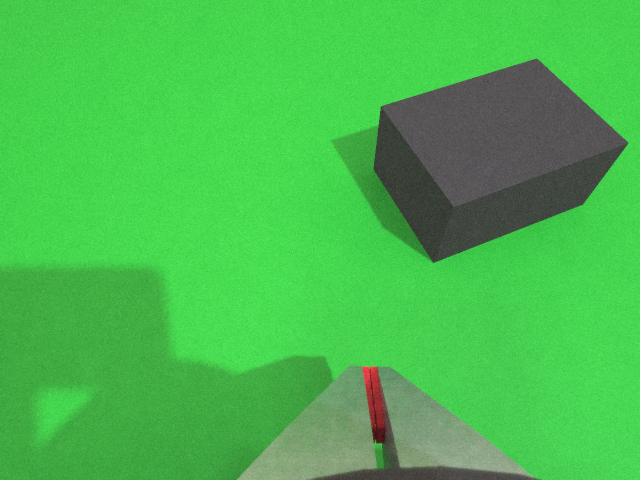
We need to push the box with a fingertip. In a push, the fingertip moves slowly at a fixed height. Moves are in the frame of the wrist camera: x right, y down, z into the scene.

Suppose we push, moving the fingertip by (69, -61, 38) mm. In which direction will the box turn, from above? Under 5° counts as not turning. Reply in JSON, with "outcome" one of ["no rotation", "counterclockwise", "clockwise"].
{"outcome": "counterclockwise"}
